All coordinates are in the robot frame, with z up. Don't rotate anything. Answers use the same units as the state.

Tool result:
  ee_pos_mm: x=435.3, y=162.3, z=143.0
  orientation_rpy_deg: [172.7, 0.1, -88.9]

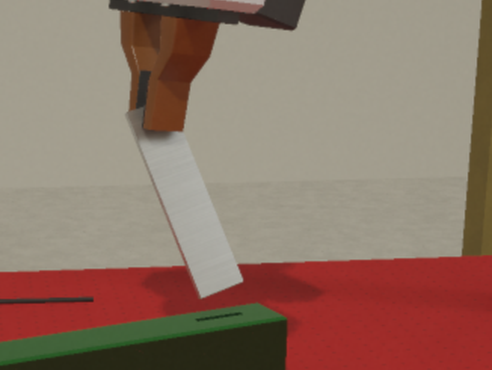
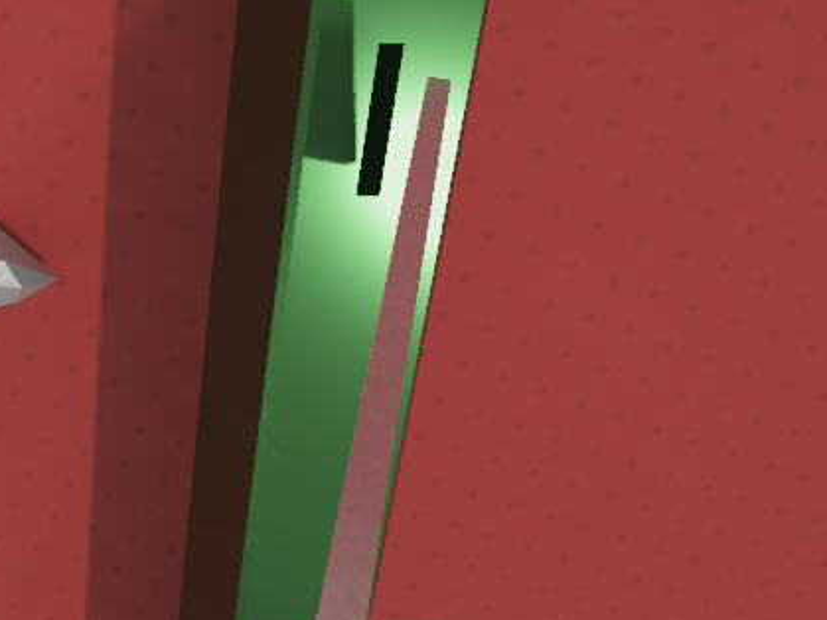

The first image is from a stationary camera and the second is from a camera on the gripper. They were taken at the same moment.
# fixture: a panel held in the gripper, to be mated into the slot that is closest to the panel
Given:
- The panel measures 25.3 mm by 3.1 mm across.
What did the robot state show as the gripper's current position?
x=435.3, y=162.3, z=143.0
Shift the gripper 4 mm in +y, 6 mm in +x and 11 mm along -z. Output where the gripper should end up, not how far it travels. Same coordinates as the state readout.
x=441.3, y=166.3, z=132.0
